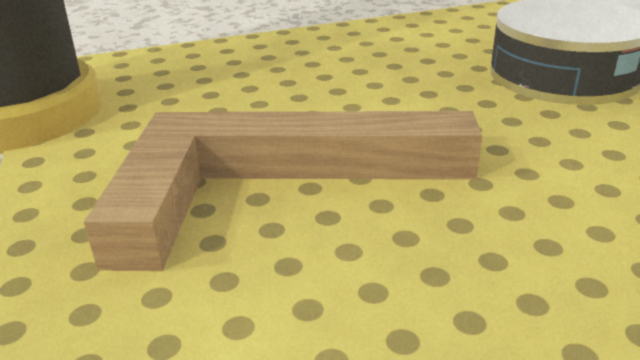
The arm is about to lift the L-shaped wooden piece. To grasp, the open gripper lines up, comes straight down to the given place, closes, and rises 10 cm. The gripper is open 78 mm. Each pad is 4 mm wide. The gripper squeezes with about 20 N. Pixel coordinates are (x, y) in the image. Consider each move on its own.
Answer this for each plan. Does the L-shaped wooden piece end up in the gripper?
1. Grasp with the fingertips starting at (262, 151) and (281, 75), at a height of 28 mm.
No.
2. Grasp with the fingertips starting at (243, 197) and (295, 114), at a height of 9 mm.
Yes.
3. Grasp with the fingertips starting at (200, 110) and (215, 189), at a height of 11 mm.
Yes.
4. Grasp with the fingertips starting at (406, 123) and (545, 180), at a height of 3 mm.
No.
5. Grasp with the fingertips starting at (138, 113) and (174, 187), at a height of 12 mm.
No.
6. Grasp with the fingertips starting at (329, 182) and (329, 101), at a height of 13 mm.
Yes.
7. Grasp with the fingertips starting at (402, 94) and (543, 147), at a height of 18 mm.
No.
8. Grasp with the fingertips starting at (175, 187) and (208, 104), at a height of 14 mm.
No.
